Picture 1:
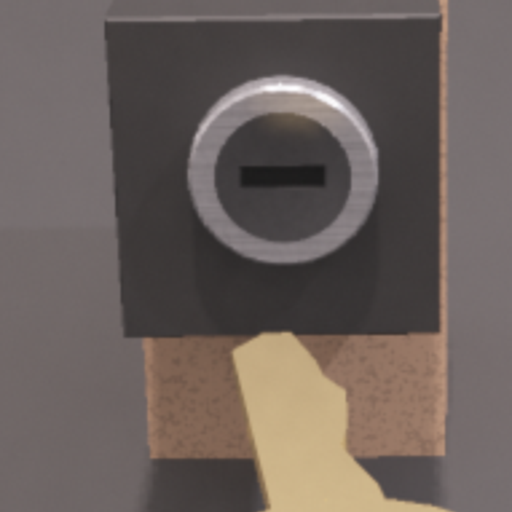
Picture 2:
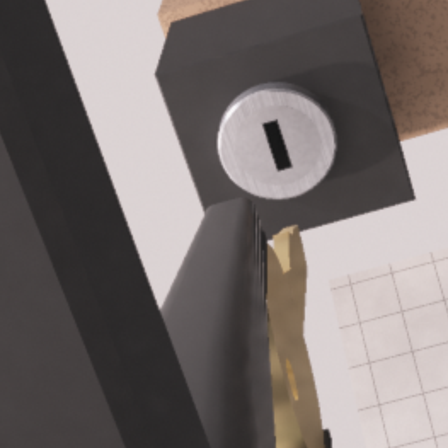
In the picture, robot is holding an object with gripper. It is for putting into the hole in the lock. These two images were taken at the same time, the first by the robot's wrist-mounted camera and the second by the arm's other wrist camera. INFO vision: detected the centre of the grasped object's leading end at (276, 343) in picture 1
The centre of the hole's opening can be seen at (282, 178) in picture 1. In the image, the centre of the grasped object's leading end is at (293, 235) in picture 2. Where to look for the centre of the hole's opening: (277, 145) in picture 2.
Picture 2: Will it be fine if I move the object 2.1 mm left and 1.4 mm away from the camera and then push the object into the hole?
Not yet. Swing the object's tail end 2 deg right and 9 deg away from the camera, pivoting on its leading end. Then make that move, and push it straight in.
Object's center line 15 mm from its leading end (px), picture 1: (300, 421)
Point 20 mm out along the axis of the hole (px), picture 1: (274, 247)
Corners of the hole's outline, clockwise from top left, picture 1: (239, 166), (325, 165), (326, 189), (240, 190)
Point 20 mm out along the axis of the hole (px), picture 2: (277, 195)
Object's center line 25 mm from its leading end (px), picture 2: (286, 298)
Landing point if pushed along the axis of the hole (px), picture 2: (289, 137)
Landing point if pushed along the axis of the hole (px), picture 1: (291, 199)
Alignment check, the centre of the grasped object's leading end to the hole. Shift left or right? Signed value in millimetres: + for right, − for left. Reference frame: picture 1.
-1.1
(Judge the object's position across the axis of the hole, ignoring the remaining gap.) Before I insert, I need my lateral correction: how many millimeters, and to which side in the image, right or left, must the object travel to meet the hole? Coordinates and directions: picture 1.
1.1 mm, left
